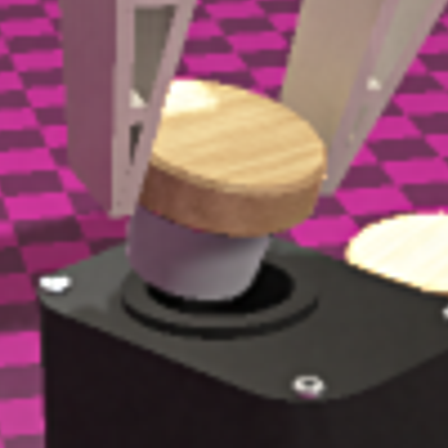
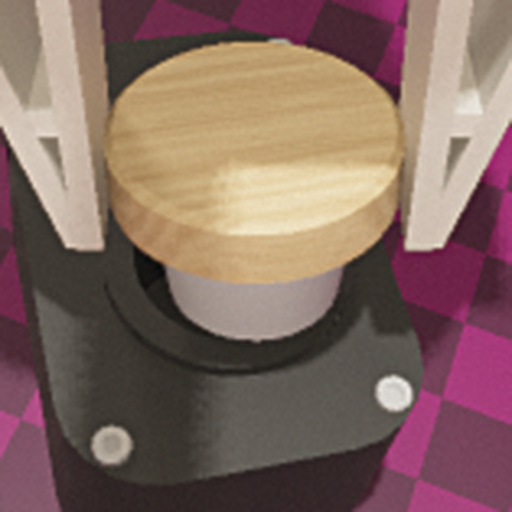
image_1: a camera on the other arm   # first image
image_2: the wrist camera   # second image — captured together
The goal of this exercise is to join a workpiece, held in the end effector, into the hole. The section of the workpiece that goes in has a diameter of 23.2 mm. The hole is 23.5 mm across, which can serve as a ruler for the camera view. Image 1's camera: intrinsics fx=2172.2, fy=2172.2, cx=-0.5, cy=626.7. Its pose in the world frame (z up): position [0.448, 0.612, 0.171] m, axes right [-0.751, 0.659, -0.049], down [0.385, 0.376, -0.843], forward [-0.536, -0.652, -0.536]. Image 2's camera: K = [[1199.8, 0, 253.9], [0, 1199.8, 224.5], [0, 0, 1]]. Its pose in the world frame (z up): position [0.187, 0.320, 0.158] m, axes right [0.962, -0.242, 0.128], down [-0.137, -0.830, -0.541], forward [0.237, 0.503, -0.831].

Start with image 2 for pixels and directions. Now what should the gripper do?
Tilt the workpiece's back end 10° to the right and 12° toward the viewer, pivoting on its bottom. Move the workpiece 3.7 mm to the left and 3.9 mm away from the viewer. Then slide it straight in.
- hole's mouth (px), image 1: [220, 285]
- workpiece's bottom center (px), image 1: [189, 263]
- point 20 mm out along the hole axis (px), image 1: [220, 163]
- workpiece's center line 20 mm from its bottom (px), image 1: [219, 151]
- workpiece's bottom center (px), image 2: [254, 276]
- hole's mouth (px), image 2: [228, 255]
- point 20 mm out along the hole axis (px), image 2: [248, 160]
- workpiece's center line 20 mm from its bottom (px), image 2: [254, 147]
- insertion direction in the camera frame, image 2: [-0.13, 0.54, 0.83]
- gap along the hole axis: 2.9 mm
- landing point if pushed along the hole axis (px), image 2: [251, 288]
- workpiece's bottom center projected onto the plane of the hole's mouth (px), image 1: [189, 280]
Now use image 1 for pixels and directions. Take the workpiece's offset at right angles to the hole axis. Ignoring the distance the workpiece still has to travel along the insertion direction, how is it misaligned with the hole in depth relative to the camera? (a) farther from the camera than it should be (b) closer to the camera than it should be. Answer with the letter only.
a
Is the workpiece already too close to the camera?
No
